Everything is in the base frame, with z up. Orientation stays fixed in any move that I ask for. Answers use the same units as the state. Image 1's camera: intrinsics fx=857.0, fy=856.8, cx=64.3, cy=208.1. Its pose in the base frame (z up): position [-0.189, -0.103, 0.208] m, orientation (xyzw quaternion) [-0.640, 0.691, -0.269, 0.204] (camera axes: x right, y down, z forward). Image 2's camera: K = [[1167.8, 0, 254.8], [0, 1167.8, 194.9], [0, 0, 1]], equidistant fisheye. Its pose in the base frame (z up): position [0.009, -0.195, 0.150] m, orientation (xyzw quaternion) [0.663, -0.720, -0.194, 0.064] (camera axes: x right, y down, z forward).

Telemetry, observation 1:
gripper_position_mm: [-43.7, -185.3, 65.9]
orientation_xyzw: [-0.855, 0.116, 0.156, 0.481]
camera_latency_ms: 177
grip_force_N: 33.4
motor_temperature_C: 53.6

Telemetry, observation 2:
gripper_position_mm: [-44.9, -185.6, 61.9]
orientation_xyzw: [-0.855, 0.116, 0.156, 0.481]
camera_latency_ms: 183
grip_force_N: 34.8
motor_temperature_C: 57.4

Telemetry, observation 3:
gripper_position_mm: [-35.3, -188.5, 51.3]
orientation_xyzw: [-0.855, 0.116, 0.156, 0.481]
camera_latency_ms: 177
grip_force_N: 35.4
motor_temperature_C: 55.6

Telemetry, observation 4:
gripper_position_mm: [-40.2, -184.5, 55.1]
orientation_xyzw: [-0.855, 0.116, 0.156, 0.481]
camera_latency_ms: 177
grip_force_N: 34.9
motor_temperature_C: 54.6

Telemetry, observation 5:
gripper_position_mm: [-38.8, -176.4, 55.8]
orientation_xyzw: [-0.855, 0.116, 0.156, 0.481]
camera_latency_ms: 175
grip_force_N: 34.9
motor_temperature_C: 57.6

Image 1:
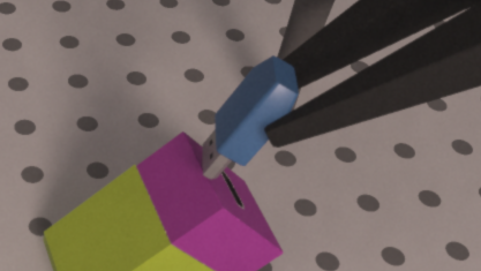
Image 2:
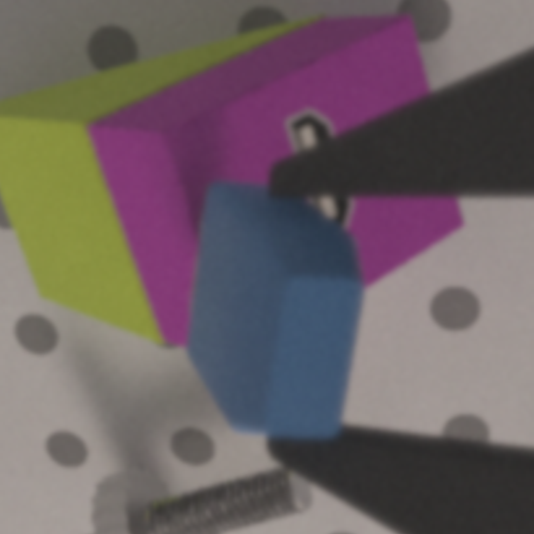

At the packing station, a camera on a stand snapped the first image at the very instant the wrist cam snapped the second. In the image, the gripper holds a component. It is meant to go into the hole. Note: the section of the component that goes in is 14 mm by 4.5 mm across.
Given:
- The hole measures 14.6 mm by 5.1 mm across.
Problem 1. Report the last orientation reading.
[-0.855, 0.116, 0.156, 0.481]
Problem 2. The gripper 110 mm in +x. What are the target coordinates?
[71.2, -176.4, 55.8]
